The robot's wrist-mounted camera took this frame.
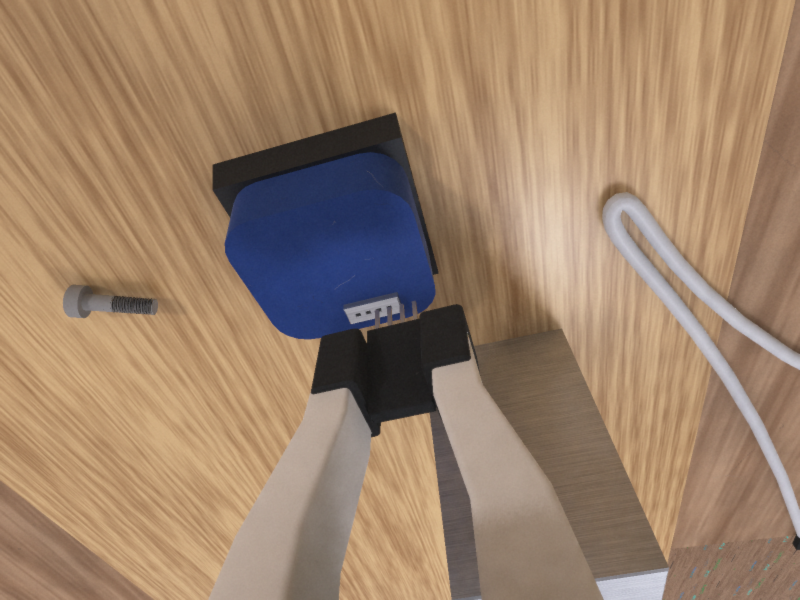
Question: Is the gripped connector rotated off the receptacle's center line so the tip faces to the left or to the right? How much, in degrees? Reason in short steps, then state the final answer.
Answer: Tip at [395, 306]
30 mm back along its center line: [401, 401]
If it were straight, that would be at [405, 402]
The difference has a component of 4.3 px to the left
At about 4.31 px/mm, that's 4.3 / 4.31 = 1.0 mm
Its rear end leans asin(1.0 / 30) = 2° that way, so its tip points to the right
=> Right, 2 degrees
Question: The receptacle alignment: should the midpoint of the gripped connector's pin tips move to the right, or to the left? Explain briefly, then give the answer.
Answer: Tip at [395, 306], receptacle at [373, 311]
Gap along the axis ≈ 17.1 mm
Pushed straight in, it lands at [390, 264]
Its miss has a component of 21.0 px to the right
Scale that way ≈ 3.24 px/mm
Offset = 21.0 / 3.24 = 6.5 mm
=> Left
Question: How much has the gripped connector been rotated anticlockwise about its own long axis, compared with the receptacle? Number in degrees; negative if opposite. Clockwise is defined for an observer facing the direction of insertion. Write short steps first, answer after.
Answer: Across its tip, its midline runs from [375, 311] to [415, 301]
Matched to the receptacle, that would run from [375, 311] to [416, 302]
So it's rolled about 2° anticlockwise
=> 2
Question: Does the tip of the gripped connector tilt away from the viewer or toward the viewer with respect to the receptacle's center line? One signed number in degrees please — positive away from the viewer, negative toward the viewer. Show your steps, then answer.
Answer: If it were straight, the gripped connector would be seen about 48° from end-on
It's seen about 47° from end-on
Its rear end leans 48 - 47 = 1° toward the viewer, so its tip points away from the viewer
=> 1
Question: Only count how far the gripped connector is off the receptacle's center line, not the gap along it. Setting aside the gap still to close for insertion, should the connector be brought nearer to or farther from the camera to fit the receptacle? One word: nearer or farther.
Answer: farther
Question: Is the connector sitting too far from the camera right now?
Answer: No
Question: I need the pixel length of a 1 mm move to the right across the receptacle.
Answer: 3.1
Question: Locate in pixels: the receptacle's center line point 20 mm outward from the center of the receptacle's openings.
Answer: [377, 361]
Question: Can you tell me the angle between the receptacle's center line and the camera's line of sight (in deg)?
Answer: 48 degrees
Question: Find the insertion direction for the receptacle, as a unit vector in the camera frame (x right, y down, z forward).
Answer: [-0.09, -0.73, 0.68]
